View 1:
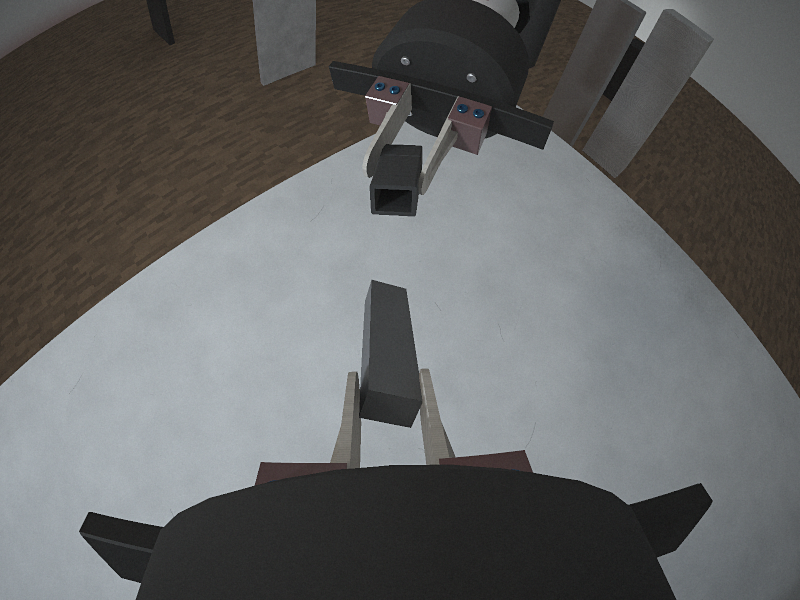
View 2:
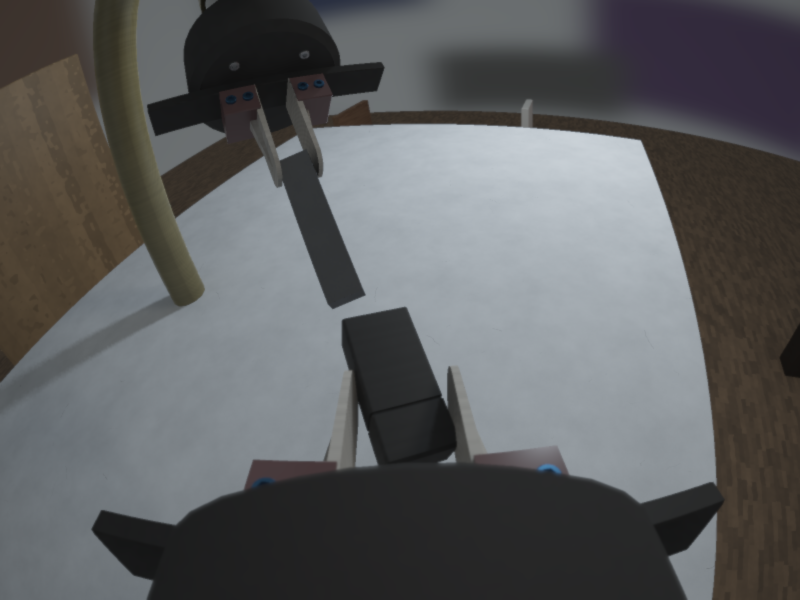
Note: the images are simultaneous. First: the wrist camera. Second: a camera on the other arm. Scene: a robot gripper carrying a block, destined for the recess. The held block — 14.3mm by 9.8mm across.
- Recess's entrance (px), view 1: (393, 200)
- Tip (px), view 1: (385, 294)
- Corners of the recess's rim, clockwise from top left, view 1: (374, 188), (411, 190), (411, 212), (375, 210)
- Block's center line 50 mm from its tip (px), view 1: (388, 368)
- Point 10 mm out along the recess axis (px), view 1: (390, 213)
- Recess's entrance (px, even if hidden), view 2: (373, 326)
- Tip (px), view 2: (347, 299)
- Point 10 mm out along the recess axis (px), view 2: (364, 300)
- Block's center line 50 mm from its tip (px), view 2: (306, 193)
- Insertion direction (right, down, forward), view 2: [0.31, 0.78, -0.54]
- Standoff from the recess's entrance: 29.8 mm
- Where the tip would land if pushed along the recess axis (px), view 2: (368, 367)
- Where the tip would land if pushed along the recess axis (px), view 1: (394, 248)

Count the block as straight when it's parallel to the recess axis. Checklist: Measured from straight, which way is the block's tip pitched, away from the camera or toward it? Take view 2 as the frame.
The tip is pitched 21° away from the camera.

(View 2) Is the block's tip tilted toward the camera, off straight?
No.

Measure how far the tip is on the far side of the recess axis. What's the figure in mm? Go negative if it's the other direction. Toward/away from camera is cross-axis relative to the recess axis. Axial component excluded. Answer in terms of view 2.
24.8

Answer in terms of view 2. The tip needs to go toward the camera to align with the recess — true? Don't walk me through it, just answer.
Yes

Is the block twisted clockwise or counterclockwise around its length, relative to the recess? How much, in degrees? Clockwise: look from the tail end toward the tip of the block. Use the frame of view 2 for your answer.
Clockwise, 17 deg

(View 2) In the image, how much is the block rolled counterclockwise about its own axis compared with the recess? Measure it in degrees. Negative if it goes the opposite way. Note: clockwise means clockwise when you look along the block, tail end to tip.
-17

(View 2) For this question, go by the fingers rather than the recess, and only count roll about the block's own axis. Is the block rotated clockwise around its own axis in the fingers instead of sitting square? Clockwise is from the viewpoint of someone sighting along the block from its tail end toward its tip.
Yes

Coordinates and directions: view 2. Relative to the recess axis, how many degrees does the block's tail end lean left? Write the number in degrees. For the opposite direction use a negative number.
4

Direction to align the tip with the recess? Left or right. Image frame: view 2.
Right
